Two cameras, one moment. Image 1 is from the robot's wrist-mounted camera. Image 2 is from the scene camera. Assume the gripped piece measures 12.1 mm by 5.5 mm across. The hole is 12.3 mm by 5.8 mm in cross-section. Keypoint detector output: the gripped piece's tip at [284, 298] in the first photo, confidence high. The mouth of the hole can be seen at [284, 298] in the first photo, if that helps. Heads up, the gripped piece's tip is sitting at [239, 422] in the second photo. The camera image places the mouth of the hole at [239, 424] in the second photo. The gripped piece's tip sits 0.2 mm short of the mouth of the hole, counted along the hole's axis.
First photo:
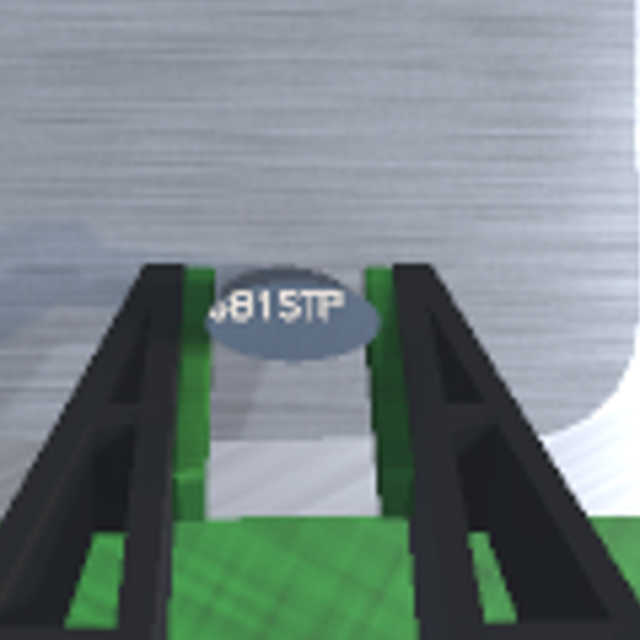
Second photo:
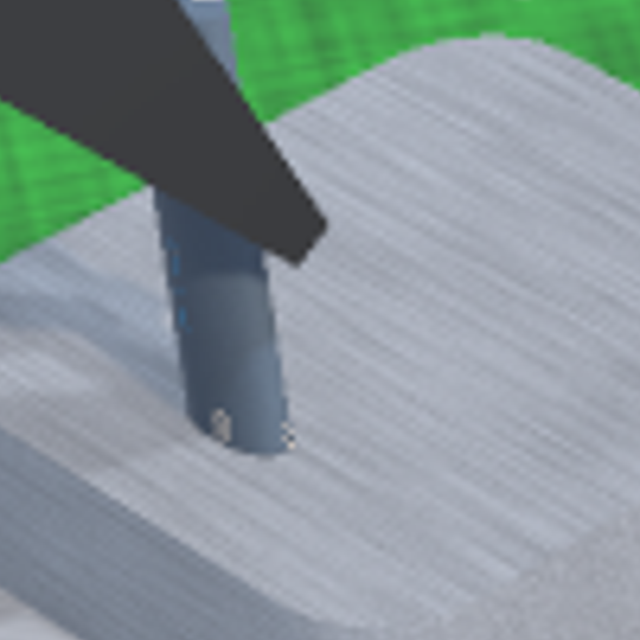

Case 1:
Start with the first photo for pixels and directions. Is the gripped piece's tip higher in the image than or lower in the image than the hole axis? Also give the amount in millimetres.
0.0 mm

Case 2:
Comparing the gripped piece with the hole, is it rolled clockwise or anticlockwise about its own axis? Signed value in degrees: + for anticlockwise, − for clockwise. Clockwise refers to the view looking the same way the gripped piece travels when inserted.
0

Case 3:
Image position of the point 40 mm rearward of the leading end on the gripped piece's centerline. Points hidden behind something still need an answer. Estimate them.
[292, 320]

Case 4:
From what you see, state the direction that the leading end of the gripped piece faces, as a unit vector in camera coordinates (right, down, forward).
[-0.06, 0.05, 1.00]

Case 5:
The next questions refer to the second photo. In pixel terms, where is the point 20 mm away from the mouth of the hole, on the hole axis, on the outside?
[211, 225]

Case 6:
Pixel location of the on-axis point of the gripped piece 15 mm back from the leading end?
[216, 274]

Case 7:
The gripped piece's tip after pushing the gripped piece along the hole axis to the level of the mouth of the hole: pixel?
[239, 424]

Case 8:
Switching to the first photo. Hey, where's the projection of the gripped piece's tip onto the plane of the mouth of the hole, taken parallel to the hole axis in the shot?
[284, 298]

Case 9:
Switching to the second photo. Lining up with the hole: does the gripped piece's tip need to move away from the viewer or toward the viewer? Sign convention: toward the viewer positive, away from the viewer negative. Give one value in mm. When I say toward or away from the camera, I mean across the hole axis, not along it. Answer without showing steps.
0.0
